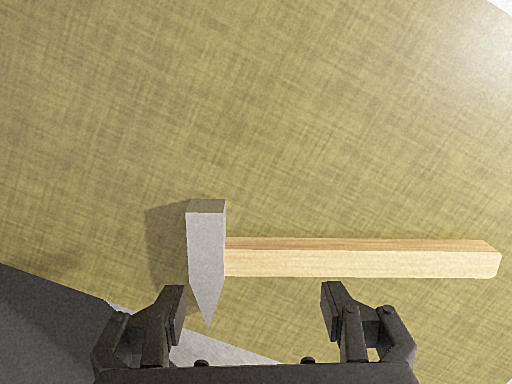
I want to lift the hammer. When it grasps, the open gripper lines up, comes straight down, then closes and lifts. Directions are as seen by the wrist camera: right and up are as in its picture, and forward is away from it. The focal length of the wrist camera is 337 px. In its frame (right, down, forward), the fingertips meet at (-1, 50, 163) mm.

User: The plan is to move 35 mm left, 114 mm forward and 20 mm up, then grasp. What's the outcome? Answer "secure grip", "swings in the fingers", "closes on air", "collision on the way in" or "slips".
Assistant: secure grip
